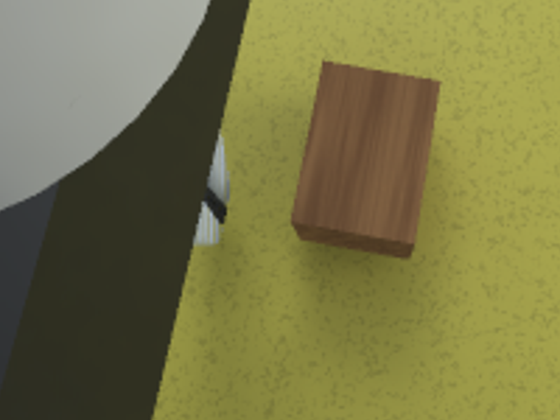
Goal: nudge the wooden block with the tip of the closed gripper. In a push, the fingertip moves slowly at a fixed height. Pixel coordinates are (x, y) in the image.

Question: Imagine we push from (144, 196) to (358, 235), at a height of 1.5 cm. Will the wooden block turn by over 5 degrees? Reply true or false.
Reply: true
